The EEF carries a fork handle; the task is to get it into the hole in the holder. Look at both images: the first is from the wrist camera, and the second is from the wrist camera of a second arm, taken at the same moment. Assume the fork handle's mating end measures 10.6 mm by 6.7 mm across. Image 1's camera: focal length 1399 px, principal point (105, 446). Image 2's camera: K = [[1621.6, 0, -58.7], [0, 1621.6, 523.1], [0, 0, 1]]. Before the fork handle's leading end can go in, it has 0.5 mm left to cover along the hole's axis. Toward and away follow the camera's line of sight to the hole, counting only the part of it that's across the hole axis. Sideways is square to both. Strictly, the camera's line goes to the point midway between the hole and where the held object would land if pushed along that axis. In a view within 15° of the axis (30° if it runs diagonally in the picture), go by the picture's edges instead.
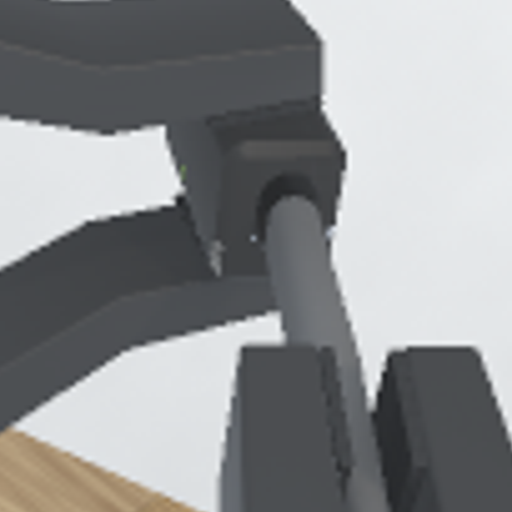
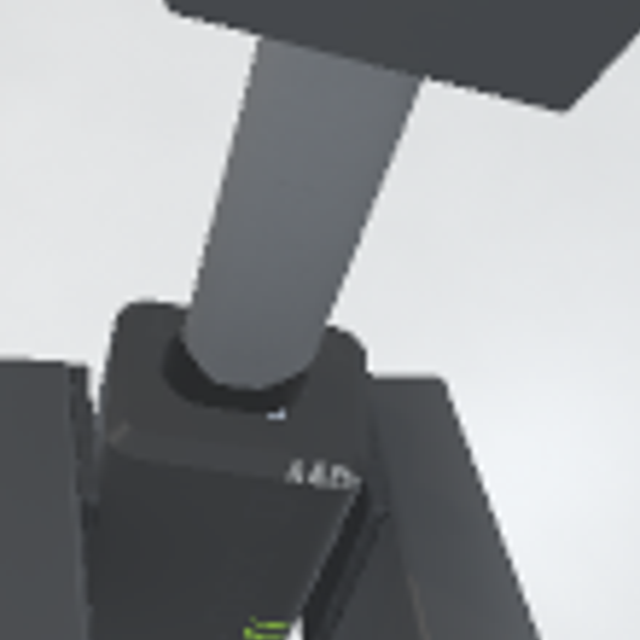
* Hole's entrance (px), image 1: (286, 213)
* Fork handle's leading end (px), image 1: (287, 218)
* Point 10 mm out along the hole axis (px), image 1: (303, 251)
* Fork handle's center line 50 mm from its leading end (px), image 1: (344, 441)
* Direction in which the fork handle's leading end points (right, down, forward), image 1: [-0.02, -0.61, 0.79]
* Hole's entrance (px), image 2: (233, 370)
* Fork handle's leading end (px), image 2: (240, 366)
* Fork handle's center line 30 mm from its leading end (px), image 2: (322, 115)
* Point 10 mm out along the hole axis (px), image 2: (260, 288)
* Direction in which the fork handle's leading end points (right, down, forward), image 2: [-0.01, 0.46, 0.89]
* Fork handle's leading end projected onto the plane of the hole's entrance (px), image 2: (239, 369)
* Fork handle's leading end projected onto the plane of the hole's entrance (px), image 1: (286, 216)
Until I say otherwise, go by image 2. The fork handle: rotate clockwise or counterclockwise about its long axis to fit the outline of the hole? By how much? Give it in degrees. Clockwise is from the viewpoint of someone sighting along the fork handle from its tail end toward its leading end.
0.0 degrees
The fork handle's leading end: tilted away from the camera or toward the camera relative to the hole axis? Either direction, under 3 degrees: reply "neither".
Away
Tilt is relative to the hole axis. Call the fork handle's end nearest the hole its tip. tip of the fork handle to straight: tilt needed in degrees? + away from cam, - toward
-6.9°
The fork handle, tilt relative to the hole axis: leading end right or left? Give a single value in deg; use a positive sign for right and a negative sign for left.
0.1
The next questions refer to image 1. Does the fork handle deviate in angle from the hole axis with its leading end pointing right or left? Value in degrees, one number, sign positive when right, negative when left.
5.1
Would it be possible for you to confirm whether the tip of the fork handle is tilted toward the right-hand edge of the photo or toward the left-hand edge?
It is tilted toward the right-hand edge.
